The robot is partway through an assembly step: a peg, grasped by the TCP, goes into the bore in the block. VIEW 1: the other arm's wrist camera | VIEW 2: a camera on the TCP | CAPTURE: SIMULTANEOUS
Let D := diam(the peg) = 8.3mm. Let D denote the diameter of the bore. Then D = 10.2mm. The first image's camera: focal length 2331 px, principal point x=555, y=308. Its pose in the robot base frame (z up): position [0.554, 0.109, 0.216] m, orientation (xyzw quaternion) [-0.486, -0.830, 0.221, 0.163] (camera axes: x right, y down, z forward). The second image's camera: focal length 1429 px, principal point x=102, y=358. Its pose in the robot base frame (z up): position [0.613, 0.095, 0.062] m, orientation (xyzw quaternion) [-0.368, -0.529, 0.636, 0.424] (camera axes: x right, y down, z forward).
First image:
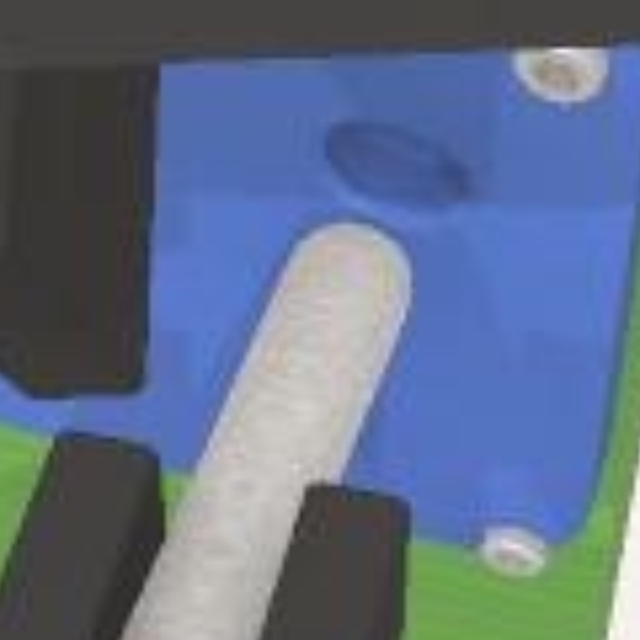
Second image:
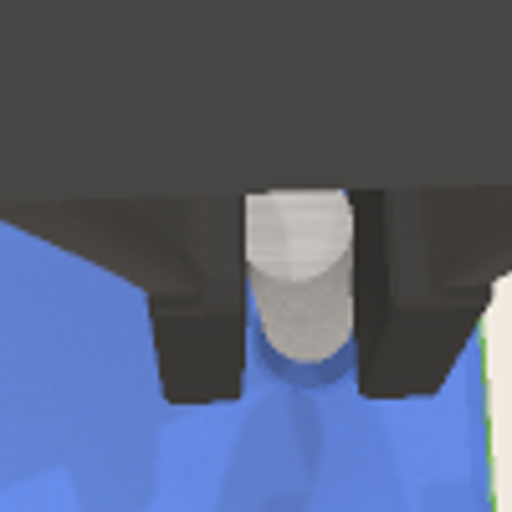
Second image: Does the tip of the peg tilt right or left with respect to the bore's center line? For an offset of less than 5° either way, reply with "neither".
neither

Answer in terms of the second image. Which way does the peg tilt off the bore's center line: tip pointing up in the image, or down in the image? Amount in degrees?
Down, 2°

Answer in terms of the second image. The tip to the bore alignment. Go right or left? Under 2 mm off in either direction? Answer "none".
none

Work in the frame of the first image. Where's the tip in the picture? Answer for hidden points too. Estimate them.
x=368, y=237

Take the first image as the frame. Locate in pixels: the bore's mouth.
x=392, y=177

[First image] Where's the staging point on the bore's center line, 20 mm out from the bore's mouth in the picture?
x=297, y=429

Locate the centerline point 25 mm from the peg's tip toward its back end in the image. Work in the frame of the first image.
x=232, y=560

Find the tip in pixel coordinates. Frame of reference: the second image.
x=309, y=326

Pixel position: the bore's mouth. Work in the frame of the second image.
x=310, y=335

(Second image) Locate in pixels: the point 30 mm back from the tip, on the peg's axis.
x=296, y=239

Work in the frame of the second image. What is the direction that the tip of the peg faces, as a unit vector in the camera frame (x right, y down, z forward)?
[0.17, 0.19, 0.97]

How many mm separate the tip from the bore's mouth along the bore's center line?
5 mm

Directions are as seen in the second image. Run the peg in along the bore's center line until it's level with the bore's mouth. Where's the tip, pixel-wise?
x=309, y=336

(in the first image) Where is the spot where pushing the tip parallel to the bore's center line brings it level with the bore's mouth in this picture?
x=391, y=177

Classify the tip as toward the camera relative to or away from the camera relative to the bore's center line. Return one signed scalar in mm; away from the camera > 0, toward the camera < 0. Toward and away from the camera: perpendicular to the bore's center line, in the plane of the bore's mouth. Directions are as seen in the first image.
0
